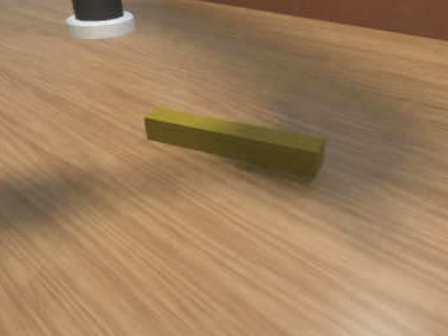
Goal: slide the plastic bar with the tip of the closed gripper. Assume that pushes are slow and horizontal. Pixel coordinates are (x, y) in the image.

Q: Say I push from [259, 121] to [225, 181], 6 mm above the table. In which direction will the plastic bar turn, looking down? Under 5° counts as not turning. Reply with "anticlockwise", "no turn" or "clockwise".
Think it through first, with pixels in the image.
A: In the image, it goes mostly down.
The center of mass is at [230, 139].
The push's line passes right of the center of mass.
Pushing down, right of the center of mass, turns it clockwise.
Answer: clockwise
